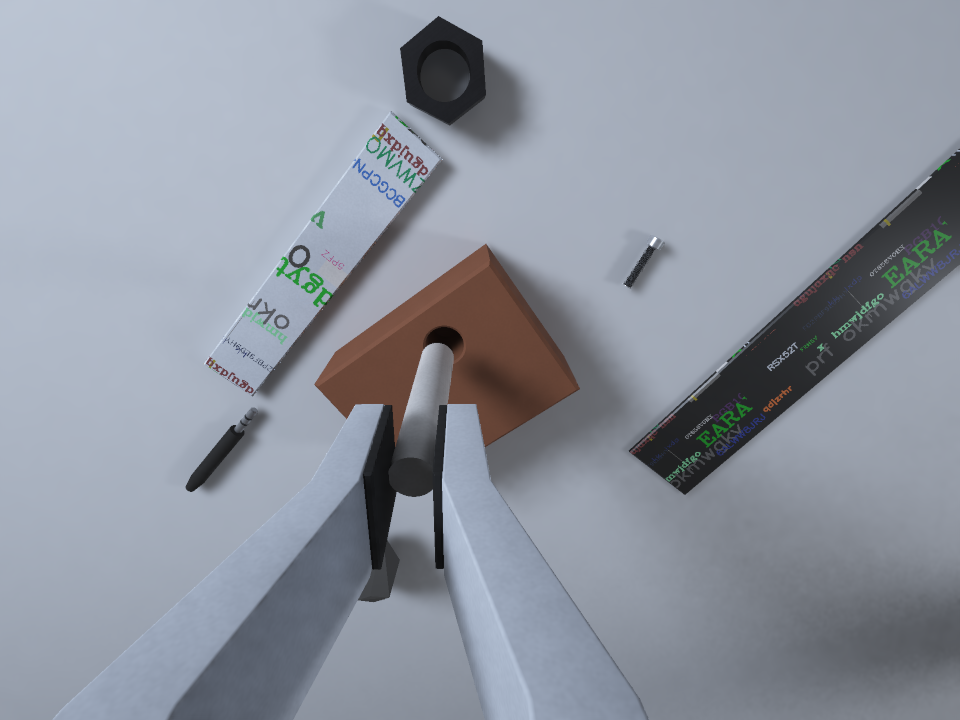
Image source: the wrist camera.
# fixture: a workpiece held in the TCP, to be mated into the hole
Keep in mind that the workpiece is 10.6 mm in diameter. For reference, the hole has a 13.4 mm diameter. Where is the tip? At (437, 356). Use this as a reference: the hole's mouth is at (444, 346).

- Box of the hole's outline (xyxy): [425, 327, 463, 363]
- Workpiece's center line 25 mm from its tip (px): (429, 394)
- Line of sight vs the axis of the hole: 21 degrees
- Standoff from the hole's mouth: 10.9 mm
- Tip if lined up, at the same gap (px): (443, 358)
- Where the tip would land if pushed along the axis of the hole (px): (439, 344)
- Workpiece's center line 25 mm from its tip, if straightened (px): (433, 390)

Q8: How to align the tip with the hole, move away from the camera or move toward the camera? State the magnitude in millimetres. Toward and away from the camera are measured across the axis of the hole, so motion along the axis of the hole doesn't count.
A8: 0.3 mm away

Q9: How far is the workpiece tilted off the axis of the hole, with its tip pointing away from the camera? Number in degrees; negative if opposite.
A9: -3

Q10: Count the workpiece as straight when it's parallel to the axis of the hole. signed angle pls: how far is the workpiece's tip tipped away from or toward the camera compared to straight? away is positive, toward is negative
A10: -3°

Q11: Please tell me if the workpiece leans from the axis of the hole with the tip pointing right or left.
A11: Right

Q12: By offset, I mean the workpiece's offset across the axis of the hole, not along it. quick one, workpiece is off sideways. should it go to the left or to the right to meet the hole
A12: to the right

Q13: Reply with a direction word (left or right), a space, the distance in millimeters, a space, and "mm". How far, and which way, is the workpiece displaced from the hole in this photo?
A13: left 1.8 mm
